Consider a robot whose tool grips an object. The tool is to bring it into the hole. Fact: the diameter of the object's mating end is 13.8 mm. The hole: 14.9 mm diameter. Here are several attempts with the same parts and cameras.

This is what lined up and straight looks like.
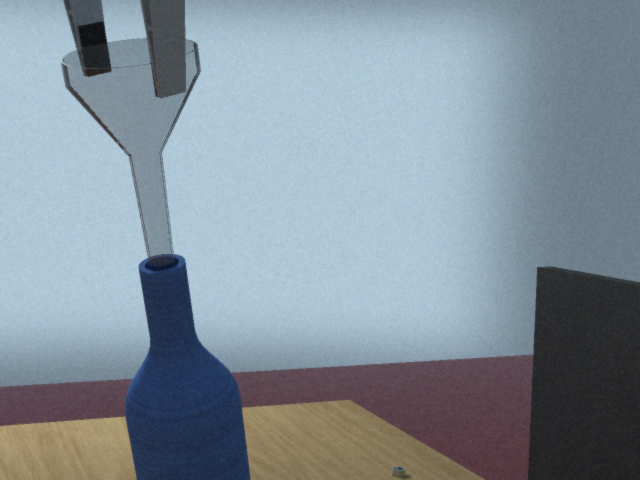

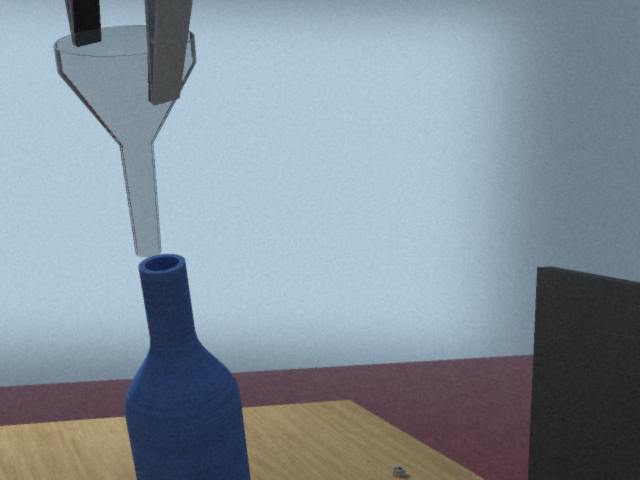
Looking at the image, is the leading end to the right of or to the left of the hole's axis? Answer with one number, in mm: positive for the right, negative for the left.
-4.9

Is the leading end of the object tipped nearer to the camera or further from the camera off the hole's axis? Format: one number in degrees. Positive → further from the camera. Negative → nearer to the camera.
1.7

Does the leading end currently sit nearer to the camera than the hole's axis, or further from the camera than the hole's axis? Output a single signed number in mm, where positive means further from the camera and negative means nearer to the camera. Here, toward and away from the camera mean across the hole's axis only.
-2.5
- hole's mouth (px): [161, 263]
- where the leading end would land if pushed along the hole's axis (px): [151, 267]

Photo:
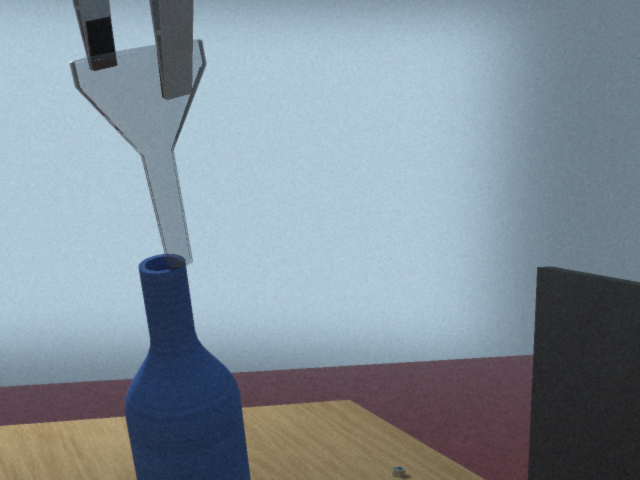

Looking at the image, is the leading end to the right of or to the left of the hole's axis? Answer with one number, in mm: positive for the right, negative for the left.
7.8

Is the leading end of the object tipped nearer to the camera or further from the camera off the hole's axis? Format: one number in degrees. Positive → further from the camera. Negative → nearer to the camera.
-8.6

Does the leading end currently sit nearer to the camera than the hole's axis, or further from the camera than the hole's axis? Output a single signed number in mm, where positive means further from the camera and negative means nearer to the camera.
-5.4
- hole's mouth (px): [161, 263]
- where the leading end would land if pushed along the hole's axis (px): [180, 265]

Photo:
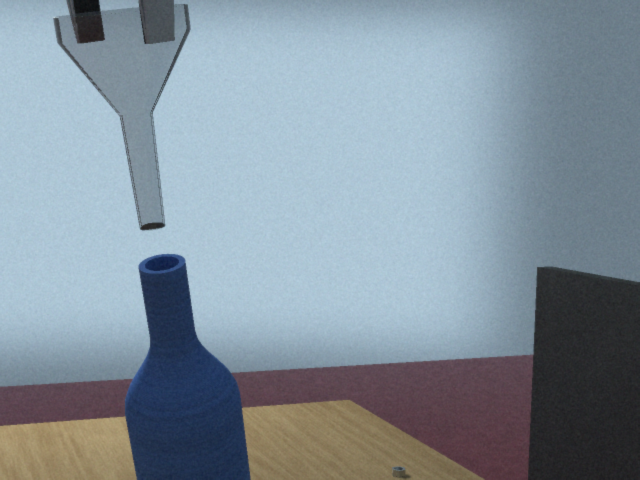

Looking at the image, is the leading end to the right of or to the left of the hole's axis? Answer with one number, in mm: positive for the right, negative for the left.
-1.6

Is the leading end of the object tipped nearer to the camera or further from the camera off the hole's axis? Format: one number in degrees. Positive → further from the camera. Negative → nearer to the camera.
-7.2

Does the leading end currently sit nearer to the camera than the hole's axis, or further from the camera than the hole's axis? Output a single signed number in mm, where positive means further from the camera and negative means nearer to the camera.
4.2
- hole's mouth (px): [161, 263]
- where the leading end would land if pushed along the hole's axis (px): [157, 260]

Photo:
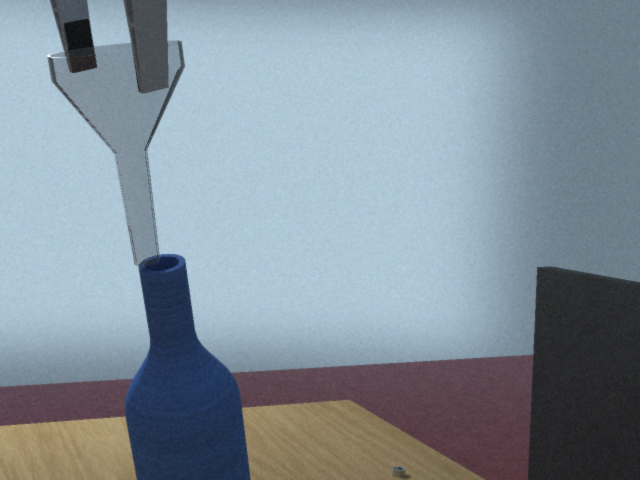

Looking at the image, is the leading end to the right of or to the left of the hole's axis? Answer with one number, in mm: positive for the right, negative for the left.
-6.1

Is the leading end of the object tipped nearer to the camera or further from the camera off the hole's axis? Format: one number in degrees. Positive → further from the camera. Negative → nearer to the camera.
-7.1

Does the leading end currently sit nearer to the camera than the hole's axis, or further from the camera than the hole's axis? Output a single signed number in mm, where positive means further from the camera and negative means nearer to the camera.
-0.7
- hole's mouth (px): [161, 263]
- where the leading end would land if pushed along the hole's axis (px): [148, 266]

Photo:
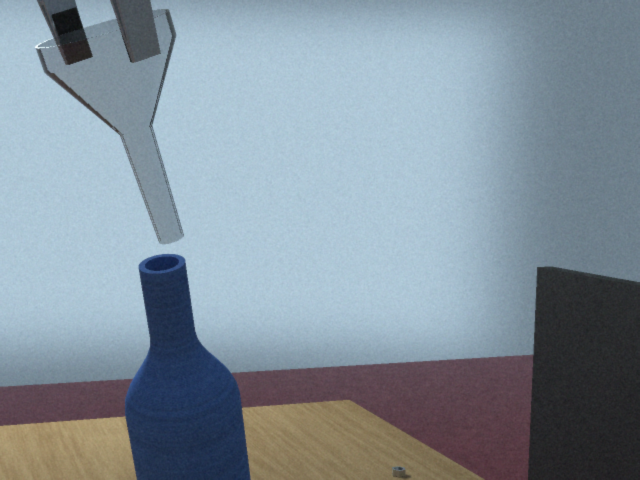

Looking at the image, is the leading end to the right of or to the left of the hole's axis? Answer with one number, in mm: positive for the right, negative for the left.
5.6

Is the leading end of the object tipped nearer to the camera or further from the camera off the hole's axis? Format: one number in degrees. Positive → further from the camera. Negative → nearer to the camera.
-4.5

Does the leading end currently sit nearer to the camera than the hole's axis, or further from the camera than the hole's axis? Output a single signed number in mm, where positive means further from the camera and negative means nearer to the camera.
-4.7
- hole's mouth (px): [161, 263]
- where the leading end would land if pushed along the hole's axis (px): [175, 265]

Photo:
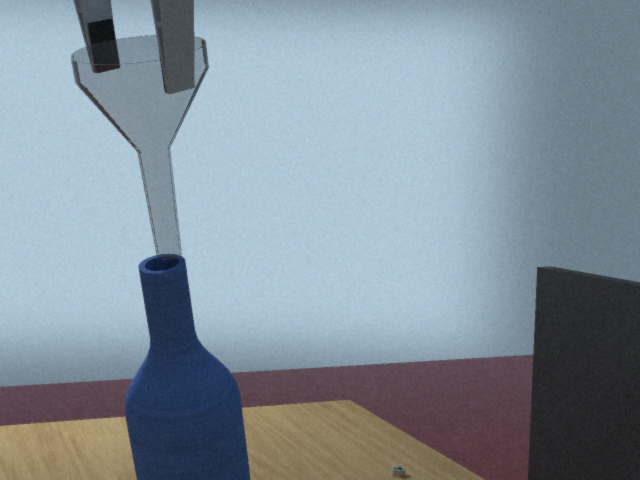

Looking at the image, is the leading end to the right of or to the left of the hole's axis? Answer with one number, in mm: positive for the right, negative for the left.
3.7

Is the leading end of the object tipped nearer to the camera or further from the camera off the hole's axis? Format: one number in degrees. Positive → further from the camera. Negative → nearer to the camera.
0.0

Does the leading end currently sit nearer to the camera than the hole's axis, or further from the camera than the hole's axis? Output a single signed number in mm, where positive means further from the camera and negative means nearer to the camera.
4.7
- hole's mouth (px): [161, 263]
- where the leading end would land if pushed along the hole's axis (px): [169, 257]

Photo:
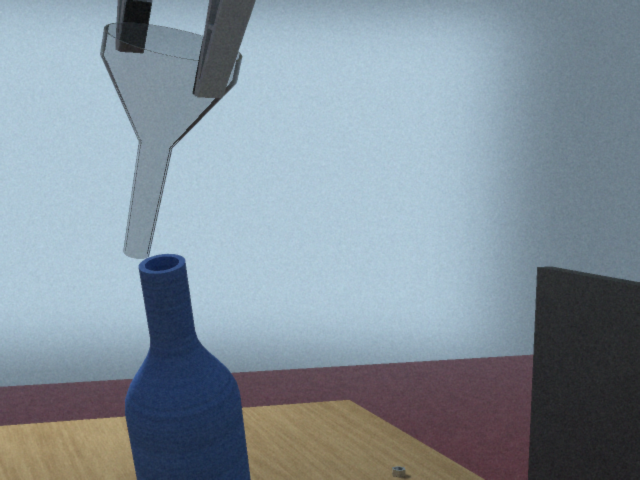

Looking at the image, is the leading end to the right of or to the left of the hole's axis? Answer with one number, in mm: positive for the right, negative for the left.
-10.1

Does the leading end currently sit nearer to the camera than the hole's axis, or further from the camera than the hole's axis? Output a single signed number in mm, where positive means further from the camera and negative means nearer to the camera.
-6.7
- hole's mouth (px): [161, 263]
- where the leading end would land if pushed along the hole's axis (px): [139, 273]
